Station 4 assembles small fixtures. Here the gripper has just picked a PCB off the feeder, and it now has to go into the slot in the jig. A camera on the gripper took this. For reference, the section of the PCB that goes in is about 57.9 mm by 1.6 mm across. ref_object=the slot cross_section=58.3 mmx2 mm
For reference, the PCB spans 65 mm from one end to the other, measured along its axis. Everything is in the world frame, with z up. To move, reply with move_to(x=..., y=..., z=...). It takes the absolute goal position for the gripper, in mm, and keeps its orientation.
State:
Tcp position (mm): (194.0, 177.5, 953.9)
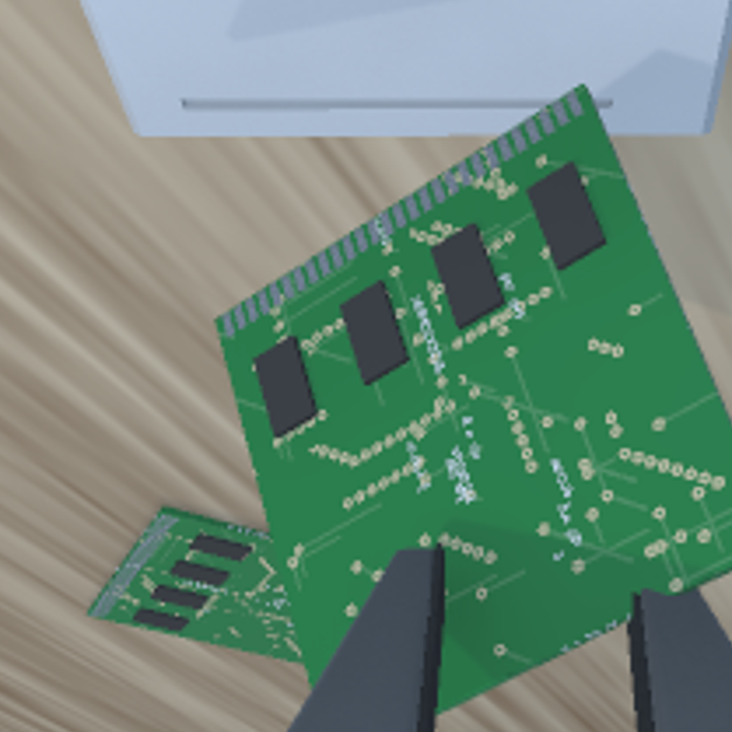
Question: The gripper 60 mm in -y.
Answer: move_to(x=194.0, y=117.5, z=953.9)
